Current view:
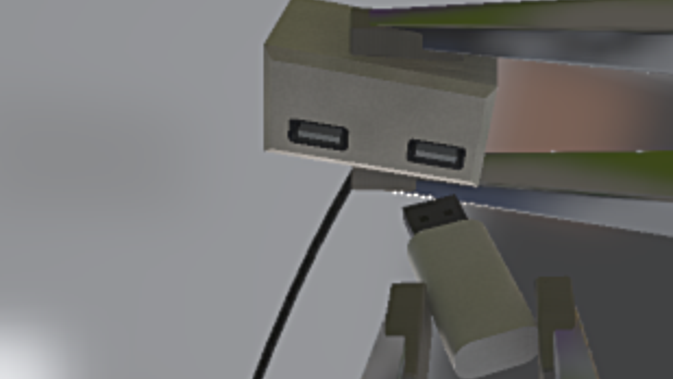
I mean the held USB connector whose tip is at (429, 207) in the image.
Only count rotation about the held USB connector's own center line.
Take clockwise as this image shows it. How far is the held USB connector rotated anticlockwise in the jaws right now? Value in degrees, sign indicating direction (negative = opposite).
-1
